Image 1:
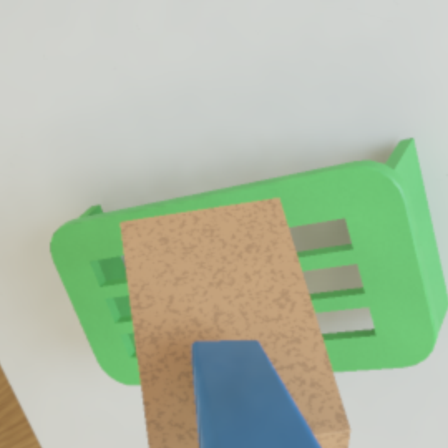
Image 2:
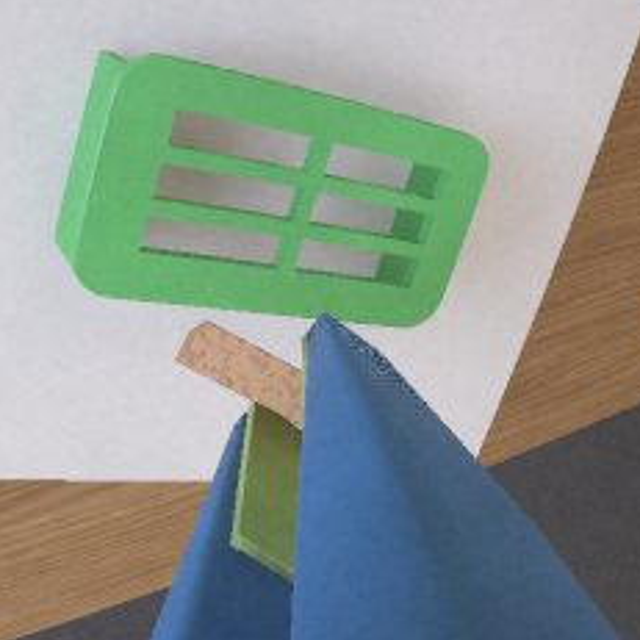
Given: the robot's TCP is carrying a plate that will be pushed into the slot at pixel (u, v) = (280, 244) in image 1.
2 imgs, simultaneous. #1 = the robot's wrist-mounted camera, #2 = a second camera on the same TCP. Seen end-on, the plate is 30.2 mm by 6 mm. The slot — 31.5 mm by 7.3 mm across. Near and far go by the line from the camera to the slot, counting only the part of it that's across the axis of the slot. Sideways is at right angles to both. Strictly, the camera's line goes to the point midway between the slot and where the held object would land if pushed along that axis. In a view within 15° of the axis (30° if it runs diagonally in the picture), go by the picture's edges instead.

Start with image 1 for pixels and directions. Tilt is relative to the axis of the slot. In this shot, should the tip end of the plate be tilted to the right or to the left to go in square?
It should be tilted to the right.

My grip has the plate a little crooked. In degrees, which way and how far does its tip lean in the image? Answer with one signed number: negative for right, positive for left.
33°

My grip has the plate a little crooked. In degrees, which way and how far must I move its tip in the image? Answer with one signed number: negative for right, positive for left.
-33°

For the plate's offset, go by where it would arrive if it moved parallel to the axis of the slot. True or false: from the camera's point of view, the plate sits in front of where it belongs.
True

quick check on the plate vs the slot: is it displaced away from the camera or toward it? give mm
toward the camera, 8.8 mm

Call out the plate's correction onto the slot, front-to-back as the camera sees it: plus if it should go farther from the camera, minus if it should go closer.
+8.8 mm

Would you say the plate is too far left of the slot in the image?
Yes

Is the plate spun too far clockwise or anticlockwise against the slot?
clockwise
